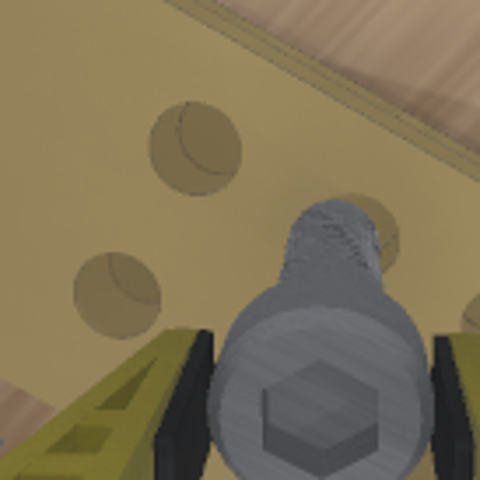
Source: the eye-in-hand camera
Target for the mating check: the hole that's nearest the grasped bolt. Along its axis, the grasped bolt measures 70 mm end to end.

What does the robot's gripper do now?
Swing the grasped bolt's rear end 5° to the left, pivoting on its leading end. Move the grasped bolt 3.7 mm to the right. Then push it straight in.
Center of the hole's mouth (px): (352, 239)
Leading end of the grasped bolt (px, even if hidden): (333, 241)
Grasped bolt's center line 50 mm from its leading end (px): (325, 349)
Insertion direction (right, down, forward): [0.09, -0.20, 0.98]
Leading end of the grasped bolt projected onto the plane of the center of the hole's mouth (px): (336, 236)
